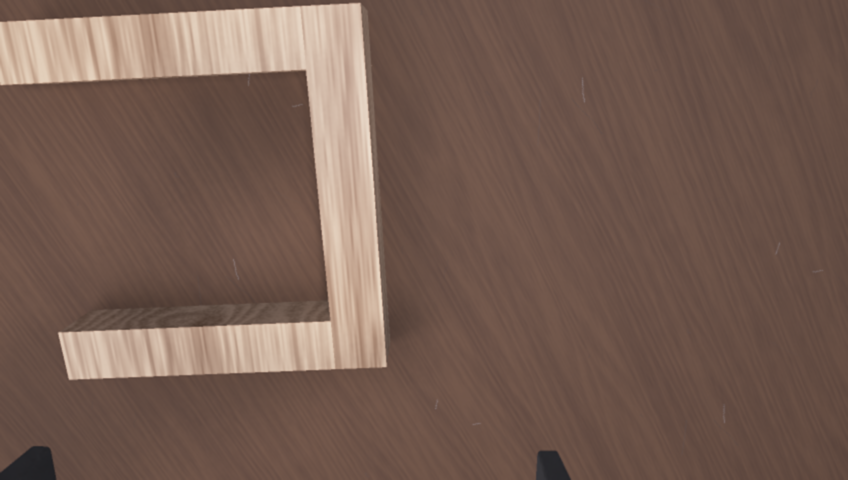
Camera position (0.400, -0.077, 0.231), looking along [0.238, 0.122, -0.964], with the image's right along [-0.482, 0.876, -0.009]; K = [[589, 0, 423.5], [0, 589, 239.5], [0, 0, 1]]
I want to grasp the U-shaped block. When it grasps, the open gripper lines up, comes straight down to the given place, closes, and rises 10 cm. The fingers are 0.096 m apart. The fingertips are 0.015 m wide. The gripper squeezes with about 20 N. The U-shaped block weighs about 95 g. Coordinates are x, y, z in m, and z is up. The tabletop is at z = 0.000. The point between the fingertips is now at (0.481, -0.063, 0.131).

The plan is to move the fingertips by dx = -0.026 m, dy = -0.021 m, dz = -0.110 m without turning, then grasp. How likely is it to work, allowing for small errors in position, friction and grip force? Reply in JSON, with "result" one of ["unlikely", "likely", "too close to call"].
{"result": "too close to call"}
